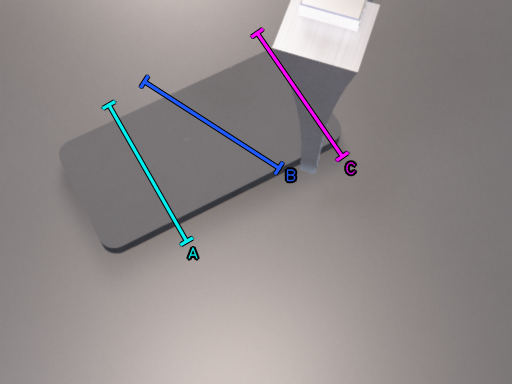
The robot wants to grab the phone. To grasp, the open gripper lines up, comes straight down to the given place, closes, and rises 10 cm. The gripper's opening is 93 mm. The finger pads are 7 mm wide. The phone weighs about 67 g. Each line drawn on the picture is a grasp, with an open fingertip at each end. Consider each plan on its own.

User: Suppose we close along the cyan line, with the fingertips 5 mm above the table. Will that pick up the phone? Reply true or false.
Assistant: true

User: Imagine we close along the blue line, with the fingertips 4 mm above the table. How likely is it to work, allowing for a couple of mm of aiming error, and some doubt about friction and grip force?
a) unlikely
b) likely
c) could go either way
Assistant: a
